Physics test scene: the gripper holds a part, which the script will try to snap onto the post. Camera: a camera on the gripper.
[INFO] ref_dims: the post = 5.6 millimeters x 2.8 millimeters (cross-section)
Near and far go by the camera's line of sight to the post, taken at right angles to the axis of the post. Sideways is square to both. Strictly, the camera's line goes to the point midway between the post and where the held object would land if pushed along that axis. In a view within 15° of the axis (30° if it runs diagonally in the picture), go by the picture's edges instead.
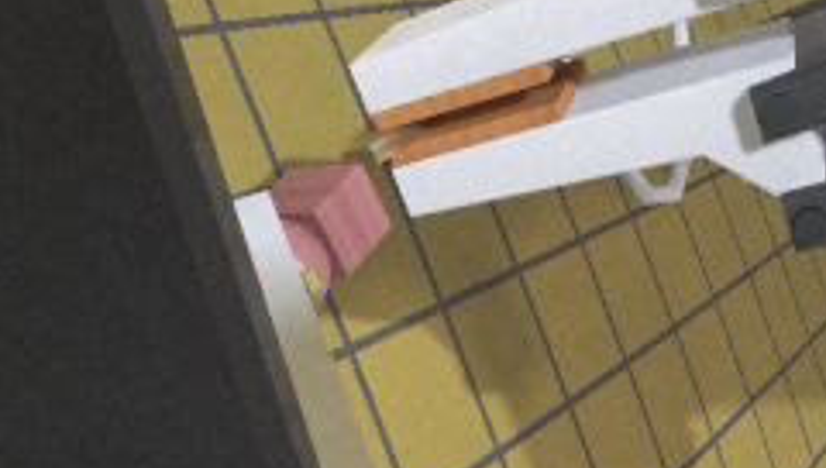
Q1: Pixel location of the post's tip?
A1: [359, 159]
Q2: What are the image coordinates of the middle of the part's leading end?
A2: [340, 197]
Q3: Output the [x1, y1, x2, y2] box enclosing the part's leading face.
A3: [287, 162, 394, 229]
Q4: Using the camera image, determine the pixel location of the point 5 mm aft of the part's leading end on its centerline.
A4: [317, 221]
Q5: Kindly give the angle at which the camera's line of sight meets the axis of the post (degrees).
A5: 46°
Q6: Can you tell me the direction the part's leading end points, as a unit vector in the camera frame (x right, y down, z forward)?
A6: [0.59, -0.62, 0.52]
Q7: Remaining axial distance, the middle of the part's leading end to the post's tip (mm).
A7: 8 mm
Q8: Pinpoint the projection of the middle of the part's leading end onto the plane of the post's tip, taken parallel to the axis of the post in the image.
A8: [379, 168]
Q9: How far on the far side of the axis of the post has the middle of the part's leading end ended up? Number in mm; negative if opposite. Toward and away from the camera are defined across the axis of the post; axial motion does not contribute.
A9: -2
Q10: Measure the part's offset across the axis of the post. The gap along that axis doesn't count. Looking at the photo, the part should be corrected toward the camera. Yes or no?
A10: No
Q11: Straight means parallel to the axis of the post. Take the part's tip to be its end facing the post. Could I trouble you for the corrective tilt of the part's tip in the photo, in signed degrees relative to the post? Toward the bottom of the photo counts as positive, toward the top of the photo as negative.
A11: +9°
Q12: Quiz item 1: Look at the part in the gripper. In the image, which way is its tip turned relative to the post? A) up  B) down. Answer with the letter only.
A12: A
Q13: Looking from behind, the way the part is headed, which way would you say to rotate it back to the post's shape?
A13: Counterclockwise.
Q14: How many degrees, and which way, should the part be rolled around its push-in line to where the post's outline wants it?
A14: 4° counterclockwise.
